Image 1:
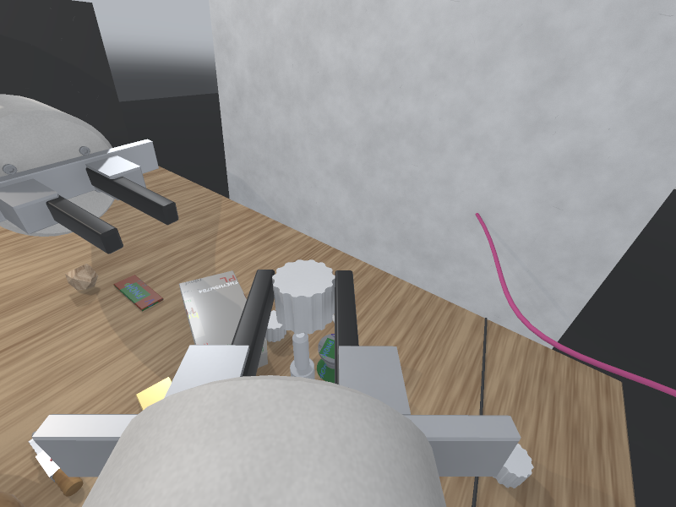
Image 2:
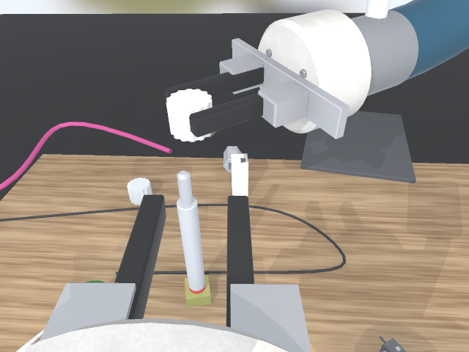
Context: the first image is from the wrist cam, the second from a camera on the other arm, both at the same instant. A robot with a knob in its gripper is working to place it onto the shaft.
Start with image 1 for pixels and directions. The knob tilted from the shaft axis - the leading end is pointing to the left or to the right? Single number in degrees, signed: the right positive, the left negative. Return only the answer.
0
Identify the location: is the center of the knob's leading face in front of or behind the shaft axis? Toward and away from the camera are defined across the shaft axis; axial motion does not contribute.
In front
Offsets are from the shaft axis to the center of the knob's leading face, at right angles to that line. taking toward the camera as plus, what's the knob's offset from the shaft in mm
+10.7 mm
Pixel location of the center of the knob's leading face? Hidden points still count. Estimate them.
(305, 312)
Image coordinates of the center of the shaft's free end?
(300, 334)
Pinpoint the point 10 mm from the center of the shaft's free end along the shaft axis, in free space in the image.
(299, 320)
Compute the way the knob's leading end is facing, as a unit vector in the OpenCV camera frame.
[-0.02, 0.84, 0.54]
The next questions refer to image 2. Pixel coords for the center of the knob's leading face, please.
(192, 129)
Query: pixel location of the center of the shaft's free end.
(183, 172)
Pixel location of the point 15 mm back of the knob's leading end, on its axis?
(189, 106)
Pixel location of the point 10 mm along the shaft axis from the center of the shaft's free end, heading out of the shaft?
(181, 159)
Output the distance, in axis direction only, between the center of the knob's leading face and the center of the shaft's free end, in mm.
25.0 mm
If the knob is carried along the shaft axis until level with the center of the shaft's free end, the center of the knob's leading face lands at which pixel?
(195, 163)
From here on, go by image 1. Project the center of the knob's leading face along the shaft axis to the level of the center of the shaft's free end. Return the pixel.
(307, 351)
